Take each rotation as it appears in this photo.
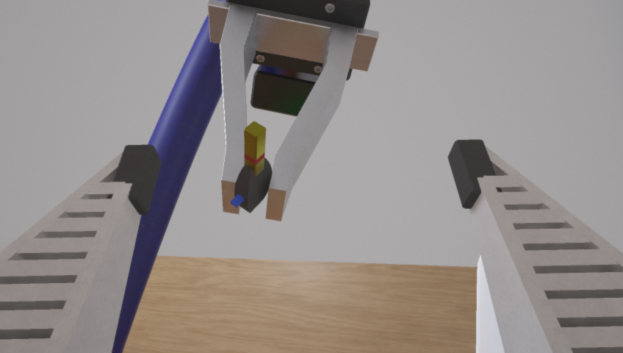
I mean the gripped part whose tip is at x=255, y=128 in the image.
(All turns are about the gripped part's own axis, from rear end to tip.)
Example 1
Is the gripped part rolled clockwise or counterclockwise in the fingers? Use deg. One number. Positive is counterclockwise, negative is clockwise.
-28

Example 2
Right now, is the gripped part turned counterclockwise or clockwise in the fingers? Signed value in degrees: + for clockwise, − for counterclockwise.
28
